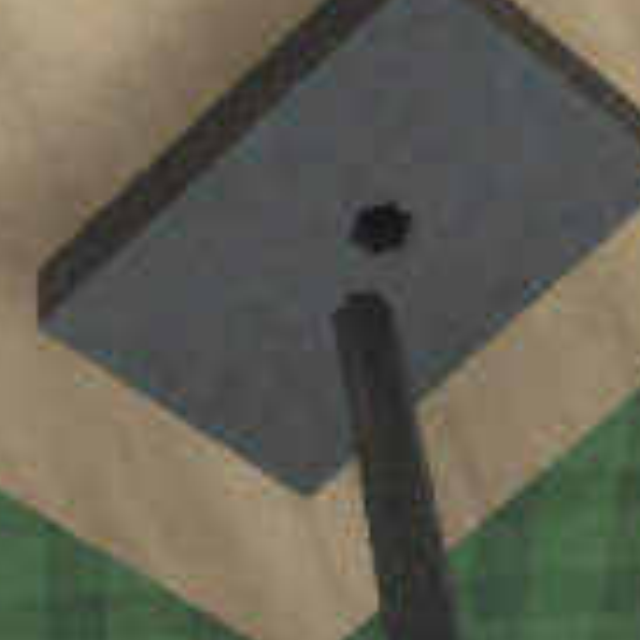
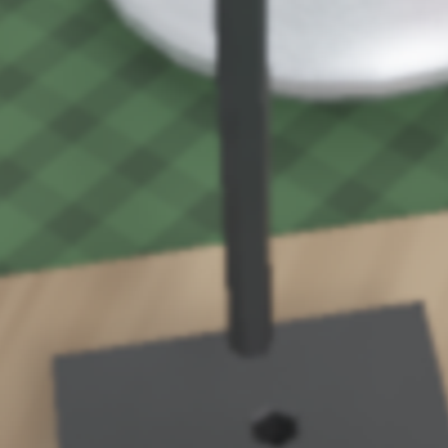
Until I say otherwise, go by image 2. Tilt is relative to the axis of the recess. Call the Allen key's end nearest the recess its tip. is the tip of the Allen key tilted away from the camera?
no
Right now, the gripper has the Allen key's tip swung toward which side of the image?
Left
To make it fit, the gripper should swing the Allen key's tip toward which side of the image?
Right
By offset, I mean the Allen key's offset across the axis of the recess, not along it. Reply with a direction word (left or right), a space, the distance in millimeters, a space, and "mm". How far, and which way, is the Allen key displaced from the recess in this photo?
left 1 mm
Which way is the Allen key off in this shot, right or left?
It's off to the left.
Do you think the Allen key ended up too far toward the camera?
No
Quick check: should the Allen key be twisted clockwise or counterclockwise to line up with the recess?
counterclockwise
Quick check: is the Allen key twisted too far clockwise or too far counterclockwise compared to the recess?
clockwise
